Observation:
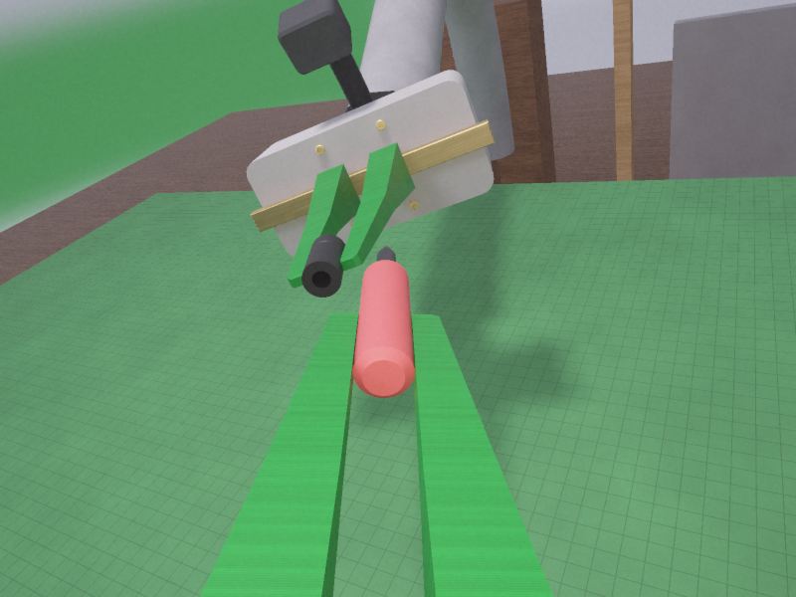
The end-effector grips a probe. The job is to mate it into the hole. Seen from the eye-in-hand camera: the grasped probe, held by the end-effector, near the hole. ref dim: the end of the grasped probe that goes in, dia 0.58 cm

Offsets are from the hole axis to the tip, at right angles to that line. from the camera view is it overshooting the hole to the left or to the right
to the right

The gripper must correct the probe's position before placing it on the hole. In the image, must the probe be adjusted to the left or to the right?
To the left

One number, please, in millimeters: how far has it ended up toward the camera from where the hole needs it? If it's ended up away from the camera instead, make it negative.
+16.4 mm

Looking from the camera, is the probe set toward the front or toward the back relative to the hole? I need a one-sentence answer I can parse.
It is set toward the front.
